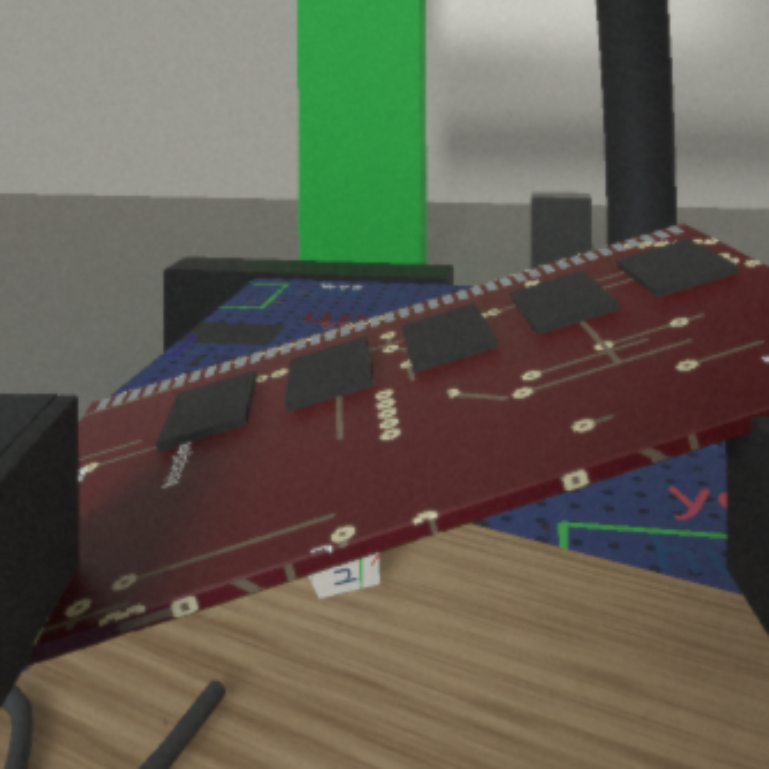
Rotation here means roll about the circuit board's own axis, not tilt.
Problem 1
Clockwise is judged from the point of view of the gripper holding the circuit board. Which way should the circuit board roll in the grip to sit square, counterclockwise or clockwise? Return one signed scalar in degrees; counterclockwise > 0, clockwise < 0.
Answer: -15

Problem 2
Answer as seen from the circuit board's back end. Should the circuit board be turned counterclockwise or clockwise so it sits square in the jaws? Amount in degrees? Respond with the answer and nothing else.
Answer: 15 degrees clockwise

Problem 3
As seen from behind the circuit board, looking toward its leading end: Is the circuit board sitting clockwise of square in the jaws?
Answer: no

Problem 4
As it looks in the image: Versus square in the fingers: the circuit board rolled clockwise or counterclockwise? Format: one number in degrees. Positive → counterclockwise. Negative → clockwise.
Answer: 15
